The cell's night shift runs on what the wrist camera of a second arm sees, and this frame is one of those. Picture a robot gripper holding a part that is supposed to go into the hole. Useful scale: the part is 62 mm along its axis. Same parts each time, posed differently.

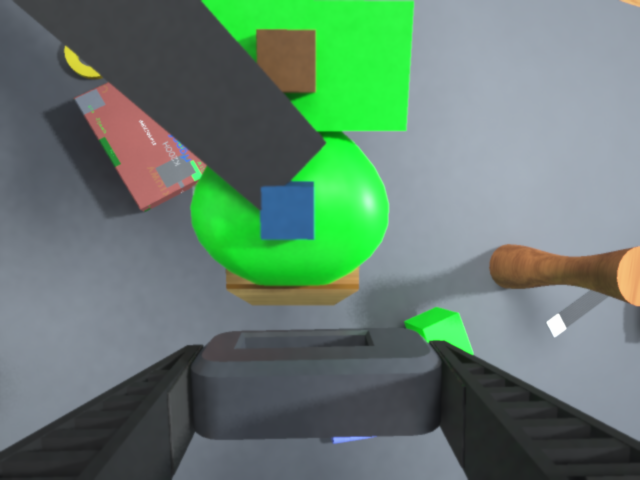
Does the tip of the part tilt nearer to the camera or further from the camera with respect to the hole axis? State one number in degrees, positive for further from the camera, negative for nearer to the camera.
11
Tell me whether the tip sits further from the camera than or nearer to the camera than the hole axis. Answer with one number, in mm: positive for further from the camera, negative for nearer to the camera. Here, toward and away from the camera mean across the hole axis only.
0.2
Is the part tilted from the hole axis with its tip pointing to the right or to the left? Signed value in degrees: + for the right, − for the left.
-1
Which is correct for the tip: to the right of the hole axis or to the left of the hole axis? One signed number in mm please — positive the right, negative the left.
-2.4
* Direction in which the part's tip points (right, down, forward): [-0.01, 0.95, 0.30]
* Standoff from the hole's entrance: 9.5 mm

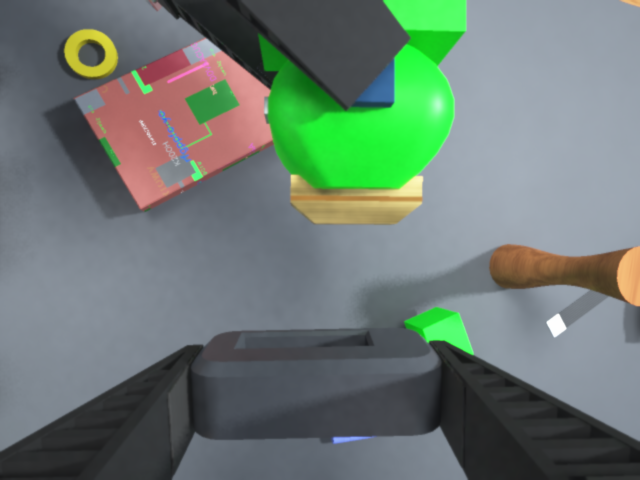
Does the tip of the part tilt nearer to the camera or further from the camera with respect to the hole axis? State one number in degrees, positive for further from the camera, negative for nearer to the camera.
-7
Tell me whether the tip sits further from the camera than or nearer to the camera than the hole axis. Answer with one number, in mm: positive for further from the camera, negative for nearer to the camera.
0.6
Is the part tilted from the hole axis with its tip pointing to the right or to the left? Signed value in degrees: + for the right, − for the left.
-1
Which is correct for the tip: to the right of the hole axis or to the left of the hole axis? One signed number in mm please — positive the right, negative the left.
12.1
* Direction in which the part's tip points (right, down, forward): [0.00, 1.00, -0.01]
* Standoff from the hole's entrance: 27.3 mm

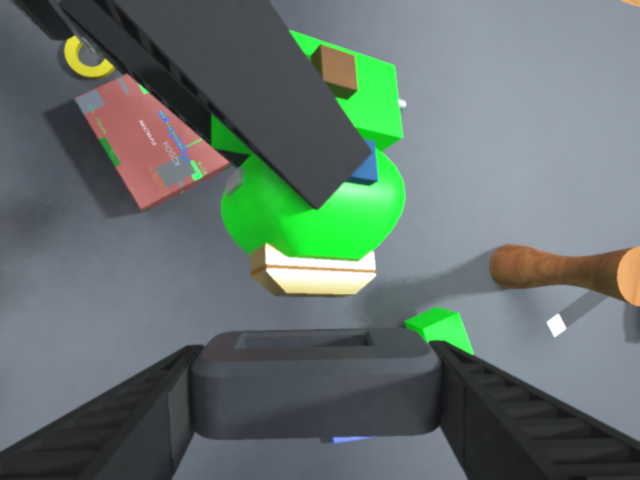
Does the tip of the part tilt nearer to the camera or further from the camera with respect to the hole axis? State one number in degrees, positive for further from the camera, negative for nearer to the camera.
-21
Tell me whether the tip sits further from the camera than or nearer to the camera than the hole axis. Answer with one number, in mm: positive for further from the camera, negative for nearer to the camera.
1.5
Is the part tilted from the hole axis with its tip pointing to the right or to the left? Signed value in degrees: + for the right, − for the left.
2
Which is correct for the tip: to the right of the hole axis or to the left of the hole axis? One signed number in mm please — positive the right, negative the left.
3.0
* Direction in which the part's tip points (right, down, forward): [0.06, 0.97, -0.25]
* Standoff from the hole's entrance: 10.2 mm

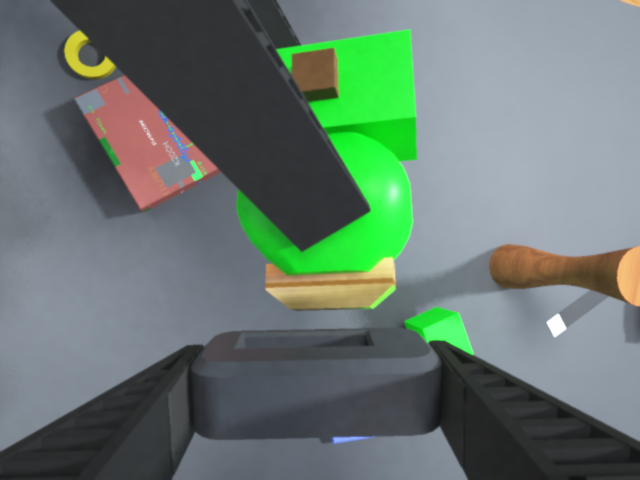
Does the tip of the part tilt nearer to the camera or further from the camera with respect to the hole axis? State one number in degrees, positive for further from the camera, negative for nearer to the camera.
-19
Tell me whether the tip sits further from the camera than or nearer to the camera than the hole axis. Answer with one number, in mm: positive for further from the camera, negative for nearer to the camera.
-1.5
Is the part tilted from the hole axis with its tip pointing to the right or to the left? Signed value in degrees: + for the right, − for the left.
0
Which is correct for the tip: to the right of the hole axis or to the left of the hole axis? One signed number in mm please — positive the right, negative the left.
6.6
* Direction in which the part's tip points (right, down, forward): [0.01, 0.98, -0.22]
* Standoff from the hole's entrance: 7.6 mm
